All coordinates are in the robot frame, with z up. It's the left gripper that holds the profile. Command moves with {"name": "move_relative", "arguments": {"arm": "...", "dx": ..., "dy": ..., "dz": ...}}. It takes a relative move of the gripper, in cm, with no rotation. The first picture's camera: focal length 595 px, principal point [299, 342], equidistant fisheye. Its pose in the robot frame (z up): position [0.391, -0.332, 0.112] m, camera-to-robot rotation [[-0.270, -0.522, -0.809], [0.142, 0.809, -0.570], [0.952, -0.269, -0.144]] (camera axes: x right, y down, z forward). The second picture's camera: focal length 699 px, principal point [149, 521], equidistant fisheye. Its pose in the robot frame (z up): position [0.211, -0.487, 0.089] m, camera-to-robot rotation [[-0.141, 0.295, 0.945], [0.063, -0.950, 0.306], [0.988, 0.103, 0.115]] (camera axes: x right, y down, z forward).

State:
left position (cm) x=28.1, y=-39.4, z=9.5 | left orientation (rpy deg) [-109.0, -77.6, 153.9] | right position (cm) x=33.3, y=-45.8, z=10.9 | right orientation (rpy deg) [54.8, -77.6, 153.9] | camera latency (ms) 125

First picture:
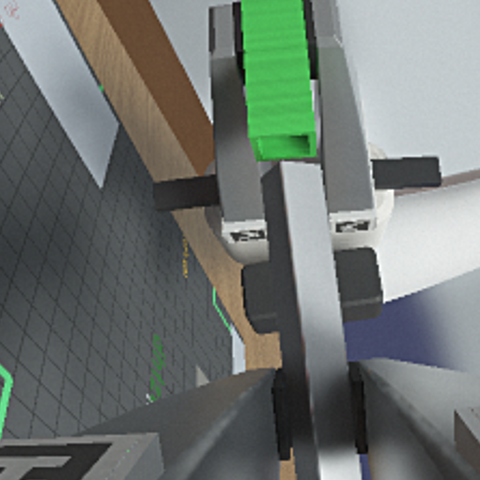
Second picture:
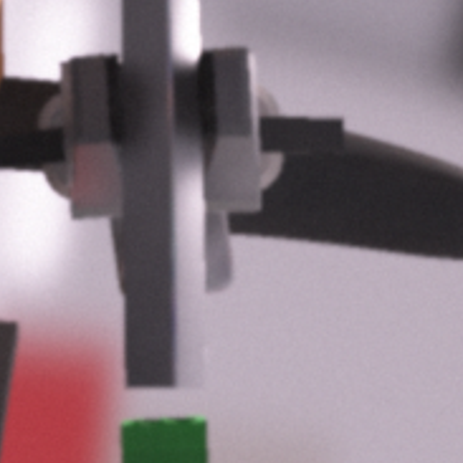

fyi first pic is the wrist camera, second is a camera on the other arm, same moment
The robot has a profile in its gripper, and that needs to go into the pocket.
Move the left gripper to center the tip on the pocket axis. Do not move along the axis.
{"name": "move_relative", "arguments": {"arm": "left", "dx": 0.2, "dy": 0.1, "dz": 0.0}}
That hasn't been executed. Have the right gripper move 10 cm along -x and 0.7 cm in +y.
{"name": "move_relative", "arguments": {"arm": "right", "dx": -10.0, "dy": 0.7, "dz": 0.0}}
